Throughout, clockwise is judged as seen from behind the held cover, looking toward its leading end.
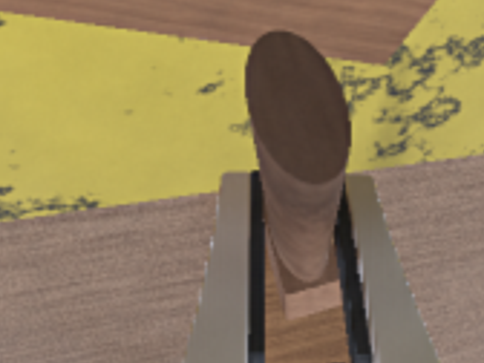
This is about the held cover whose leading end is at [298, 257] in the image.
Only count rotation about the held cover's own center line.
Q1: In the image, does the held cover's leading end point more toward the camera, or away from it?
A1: away
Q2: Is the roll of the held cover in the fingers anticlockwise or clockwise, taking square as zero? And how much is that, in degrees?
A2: 15° anticlockwise
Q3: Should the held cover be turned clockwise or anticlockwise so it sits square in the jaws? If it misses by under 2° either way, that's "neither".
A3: clockwise
